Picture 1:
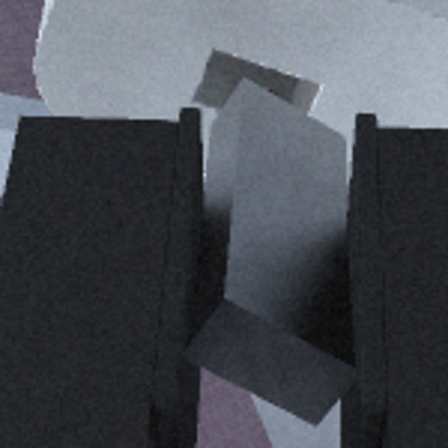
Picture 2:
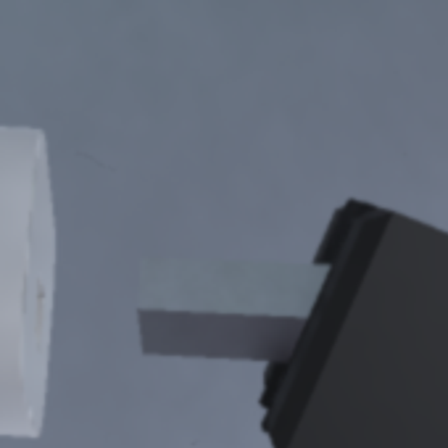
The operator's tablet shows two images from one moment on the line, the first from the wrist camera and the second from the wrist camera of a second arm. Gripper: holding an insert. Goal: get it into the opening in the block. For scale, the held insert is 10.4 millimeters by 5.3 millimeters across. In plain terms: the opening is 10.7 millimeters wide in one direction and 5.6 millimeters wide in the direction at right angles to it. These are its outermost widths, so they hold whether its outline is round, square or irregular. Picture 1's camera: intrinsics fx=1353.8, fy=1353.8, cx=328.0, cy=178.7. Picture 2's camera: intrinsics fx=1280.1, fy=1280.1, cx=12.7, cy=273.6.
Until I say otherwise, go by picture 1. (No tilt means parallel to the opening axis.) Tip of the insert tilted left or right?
Right
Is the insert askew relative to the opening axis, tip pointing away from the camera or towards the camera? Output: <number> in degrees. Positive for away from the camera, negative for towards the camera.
2
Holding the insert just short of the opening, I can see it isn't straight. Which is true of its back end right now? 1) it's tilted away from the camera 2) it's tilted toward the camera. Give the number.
2
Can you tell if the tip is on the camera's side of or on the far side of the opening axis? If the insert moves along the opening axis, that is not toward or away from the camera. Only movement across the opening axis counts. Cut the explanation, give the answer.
camera's side
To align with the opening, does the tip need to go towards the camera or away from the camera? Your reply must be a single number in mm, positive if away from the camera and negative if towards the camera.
0.9
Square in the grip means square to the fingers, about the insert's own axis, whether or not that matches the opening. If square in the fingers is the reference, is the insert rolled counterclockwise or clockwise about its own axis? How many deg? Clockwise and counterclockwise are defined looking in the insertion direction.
clockwise, 31 deg
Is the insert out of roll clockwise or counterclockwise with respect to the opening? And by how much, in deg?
clockwise, 11 deg
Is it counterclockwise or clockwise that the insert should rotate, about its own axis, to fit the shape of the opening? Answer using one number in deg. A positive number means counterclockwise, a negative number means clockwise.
11
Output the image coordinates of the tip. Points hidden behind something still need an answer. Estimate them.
[278, 130]
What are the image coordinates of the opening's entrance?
[257, 94]
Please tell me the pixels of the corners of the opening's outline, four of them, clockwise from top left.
[213, 50], [321, 86], [298, 136], [192, 102]
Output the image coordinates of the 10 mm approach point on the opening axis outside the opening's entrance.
[264, 144]
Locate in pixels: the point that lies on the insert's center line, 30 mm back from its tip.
[272, 324]
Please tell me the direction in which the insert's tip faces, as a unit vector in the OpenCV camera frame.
[-0.02, -0.47, 0.88]
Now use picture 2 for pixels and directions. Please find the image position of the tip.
[142, 306]
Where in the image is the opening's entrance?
[39, 313]
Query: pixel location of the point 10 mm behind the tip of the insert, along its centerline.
[249, 312]
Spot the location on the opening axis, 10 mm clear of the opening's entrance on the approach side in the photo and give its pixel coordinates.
[146, 320]
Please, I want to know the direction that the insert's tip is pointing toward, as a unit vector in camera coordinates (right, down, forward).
[-0.98, -0.05, 0.17]
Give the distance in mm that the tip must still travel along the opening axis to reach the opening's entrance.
9.5 mm
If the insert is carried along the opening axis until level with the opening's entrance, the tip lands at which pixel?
[41, 300]
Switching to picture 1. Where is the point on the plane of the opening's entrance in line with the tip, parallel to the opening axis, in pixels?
[270, 83]
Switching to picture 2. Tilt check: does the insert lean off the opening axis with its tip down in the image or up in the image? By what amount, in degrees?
down, 1 deg
